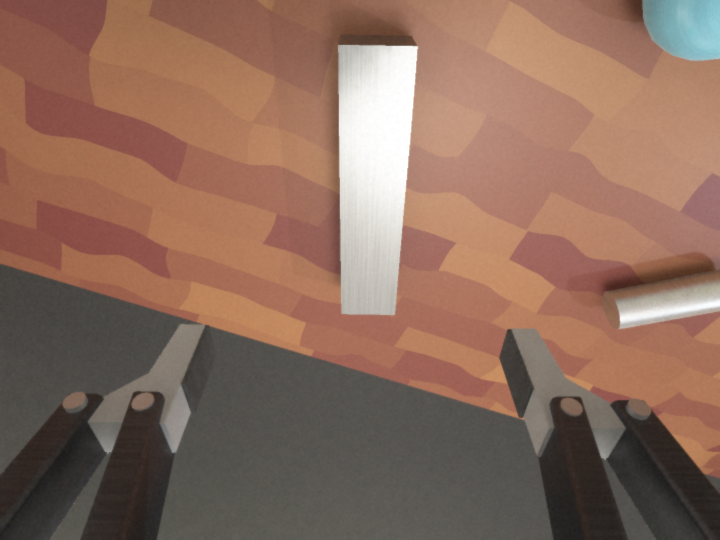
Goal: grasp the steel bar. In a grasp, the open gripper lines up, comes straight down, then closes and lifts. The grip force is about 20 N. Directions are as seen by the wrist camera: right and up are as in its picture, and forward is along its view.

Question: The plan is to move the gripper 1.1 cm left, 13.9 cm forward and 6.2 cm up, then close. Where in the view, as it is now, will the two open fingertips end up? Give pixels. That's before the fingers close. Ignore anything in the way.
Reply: [272, 199] and [409, 201]

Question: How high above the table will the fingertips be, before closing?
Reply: 1.8 cm

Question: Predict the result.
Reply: It's held firmly, and lifts cleanly.
